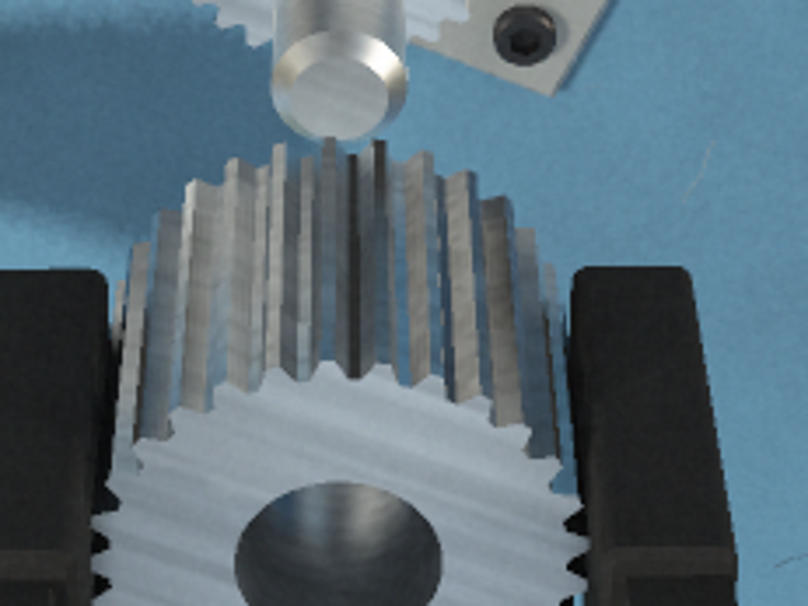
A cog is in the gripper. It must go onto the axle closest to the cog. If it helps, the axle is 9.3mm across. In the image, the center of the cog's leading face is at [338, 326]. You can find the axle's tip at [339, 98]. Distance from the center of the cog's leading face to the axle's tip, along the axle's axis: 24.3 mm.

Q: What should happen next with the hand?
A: It's lined up and straight, so guide it straight on.
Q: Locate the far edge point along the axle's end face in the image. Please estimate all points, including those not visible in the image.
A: [339, 140]
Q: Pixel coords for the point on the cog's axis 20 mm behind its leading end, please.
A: [338, 562]
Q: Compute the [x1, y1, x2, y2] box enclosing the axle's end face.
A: [289, 57, 388, 140]
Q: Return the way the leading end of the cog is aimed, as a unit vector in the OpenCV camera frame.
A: [-0.02, -0.40, 0.92]
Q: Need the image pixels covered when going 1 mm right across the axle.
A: 14.7
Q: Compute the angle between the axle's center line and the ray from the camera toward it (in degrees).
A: 34 degrees
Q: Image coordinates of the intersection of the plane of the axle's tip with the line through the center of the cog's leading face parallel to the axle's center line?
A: [339, 96]
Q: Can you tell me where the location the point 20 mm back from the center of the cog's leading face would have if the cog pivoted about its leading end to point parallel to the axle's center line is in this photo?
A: [338, 562]
